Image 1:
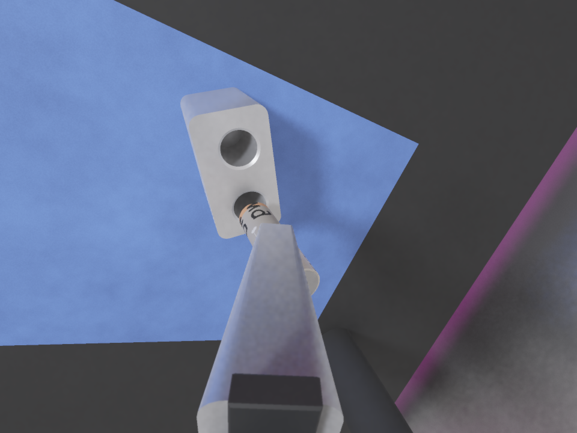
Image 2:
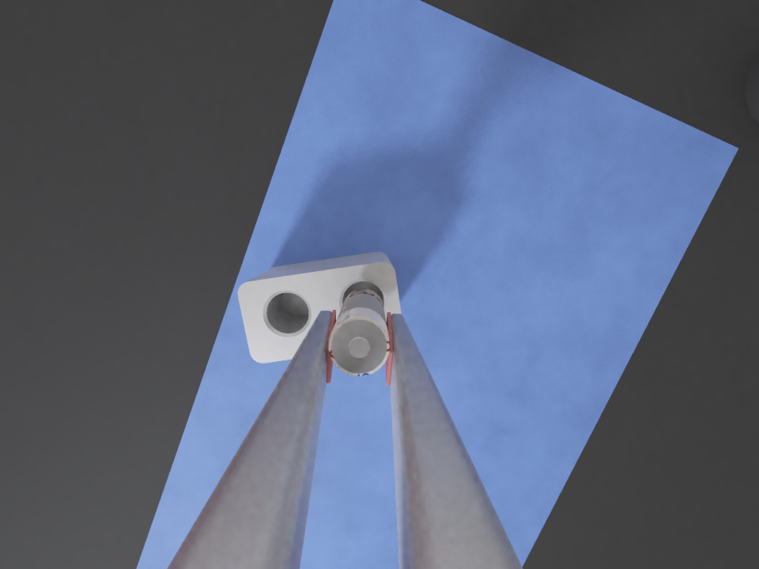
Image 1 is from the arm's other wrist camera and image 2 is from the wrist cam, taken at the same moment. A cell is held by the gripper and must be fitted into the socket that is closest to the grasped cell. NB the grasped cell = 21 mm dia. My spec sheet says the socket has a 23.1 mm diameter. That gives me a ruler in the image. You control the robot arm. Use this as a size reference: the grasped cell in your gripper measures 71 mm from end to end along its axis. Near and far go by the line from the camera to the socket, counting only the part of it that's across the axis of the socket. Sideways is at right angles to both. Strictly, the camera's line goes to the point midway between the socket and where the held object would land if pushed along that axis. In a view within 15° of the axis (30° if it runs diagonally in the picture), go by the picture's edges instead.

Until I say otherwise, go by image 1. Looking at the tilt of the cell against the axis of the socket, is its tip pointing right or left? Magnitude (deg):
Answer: 2.5 degrees left
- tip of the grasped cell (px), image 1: (254, 216)
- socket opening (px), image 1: (250, 207)
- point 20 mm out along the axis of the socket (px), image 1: (259, 222)
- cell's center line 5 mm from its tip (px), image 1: (257, 220)
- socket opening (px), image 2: (363, 302)
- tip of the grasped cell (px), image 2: (363, 308)
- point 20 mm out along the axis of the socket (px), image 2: (363, 311)
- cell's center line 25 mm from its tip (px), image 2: (362, 318)
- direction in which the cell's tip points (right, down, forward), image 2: [-0.02, -0.12, 0.99]
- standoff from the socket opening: 12 mm
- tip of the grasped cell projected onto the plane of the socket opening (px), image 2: (363, 303)
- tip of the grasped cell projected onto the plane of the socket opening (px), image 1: (250, 207)
